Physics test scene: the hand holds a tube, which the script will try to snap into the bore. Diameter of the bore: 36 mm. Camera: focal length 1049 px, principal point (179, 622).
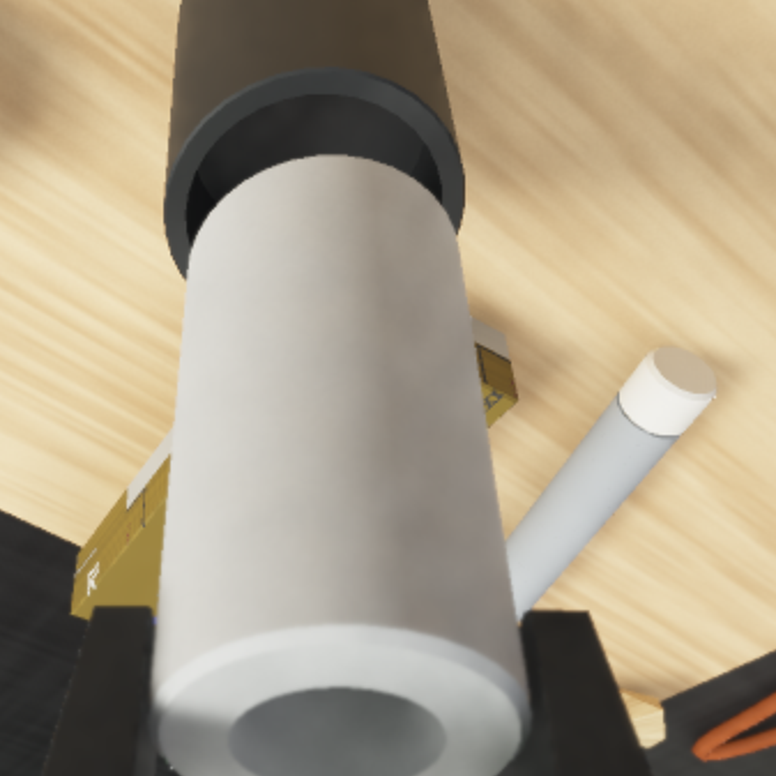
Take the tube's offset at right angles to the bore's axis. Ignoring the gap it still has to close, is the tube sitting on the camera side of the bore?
Yes
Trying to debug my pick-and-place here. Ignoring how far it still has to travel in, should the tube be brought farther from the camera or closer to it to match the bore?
Farther
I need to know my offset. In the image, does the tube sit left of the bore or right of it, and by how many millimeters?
Right of it, 0.7 mm
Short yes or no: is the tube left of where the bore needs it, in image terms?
No
